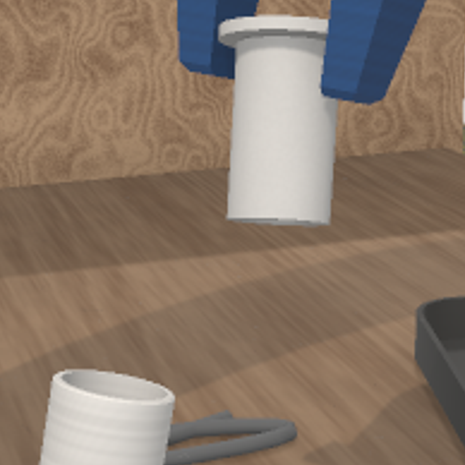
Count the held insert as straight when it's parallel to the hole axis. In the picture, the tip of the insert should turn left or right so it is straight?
left

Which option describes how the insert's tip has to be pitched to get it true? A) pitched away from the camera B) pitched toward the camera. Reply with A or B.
A

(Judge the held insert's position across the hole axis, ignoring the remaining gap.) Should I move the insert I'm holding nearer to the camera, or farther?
I should move it nearer.

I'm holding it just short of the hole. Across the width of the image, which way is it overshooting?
To the right.

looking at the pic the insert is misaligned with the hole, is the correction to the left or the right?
to the left

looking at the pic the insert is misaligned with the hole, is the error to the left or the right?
to the right
